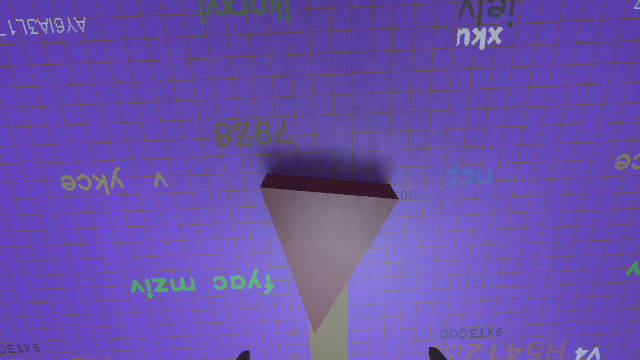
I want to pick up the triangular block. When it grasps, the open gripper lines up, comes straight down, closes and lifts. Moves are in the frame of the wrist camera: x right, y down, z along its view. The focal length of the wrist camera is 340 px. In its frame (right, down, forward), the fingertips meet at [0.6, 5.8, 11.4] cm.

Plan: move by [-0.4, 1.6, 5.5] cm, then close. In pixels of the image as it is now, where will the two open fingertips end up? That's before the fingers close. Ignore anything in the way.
[265, 329] and [386, 327]

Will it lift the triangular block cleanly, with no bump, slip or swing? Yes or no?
No

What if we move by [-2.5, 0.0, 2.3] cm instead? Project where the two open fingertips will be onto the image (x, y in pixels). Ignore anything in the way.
[198, 325] and [347, 322]

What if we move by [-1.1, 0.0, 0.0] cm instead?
[218, 354] and [396, 350]
